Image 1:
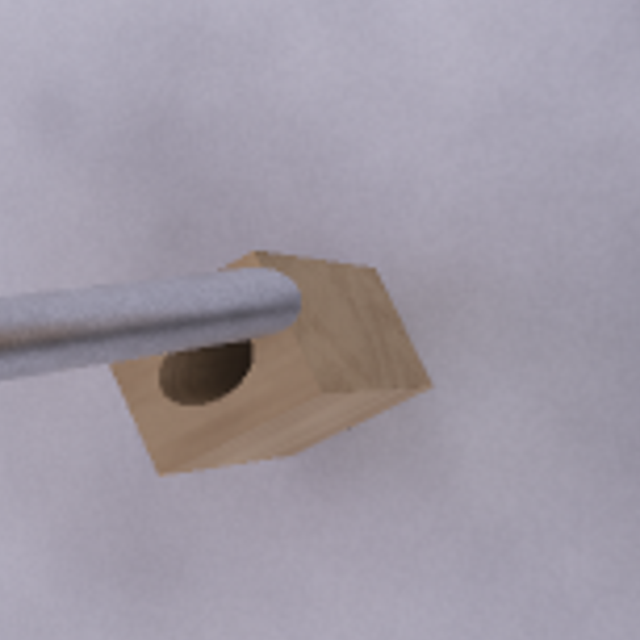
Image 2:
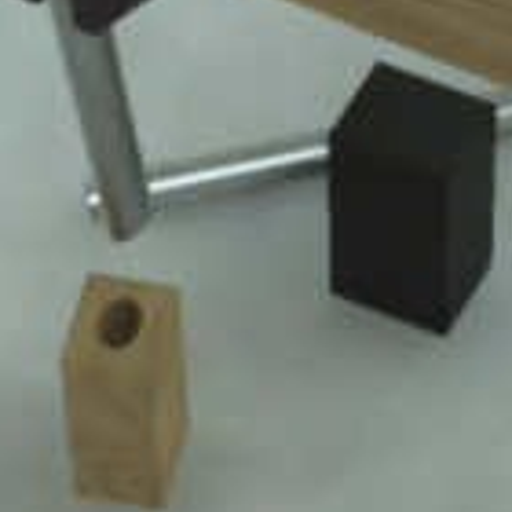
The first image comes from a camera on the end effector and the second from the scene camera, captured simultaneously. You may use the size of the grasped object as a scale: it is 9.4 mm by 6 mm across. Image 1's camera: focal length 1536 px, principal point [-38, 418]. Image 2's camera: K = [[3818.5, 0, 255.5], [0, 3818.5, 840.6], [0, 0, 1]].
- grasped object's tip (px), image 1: [254, 302]
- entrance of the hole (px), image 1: [205, 365]
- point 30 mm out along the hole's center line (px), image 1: [49, 368]
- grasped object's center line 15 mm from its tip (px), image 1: [145, 318]
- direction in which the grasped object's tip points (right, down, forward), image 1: [0.70, -0.13, 0.70]
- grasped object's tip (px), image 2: [129, 218]
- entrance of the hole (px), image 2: [119, 323]
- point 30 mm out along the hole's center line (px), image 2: [107, 198]
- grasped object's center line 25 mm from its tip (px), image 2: [110, 141]
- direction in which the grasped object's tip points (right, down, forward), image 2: [0.08, 0.31, 0.95]
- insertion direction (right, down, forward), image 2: [0.03, 0.52, 0.85]
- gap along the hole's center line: 12 mm
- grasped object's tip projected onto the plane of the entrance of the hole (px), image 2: [134, 268]
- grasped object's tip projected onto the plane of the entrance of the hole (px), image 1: [305, 306]
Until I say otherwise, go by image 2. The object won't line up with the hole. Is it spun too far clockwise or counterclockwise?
It's spun 25° too far clockwise.
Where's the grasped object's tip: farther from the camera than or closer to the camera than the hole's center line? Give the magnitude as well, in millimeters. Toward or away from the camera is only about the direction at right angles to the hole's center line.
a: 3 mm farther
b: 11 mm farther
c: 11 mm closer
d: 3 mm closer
b
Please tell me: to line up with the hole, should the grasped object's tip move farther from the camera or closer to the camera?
closer
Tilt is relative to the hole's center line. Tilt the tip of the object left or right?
Left
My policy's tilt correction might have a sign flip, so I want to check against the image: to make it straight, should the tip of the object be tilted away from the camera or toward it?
The tip should be tilted toward the camera.
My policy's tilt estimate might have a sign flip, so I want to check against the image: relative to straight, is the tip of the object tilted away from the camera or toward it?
The tip is tilted away from the camera.
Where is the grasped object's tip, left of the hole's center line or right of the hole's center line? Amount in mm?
3 mm right
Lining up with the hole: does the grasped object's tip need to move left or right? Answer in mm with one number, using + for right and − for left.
-3
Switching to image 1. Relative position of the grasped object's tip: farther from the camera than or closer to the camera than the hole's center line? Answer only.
closer
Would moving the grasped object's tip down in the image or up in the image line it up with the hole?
down
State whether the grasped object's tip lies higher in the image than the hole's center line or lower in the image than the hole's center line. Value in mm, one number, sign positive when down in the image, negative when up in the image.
-6
